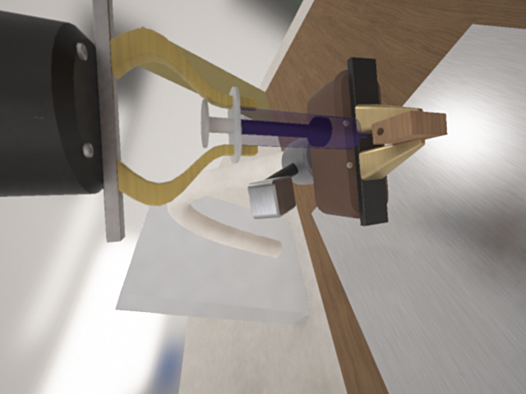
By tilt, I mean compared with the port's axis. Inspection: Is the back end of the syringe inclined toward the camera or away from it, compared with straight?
The back end is inclined 5° away from the camera.

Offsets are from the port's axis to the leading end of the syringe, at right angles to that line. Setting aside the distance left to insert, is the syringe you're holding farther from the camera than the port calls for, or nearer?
Farther

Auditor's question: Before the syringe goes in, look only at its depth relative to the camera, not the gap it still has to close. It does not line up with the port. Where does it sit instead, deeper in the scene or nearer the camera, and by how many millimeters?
Deeper in the scene, 4.9 mm

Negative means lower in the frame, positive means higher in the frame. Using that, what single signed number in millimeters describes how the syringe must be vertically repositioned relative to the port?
+2.3 mm

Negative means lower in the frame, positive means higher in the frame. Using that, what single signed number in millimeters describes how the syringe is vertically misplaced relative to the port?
-2.3 mm

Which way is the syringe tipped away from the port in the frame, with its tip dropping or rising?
dropping
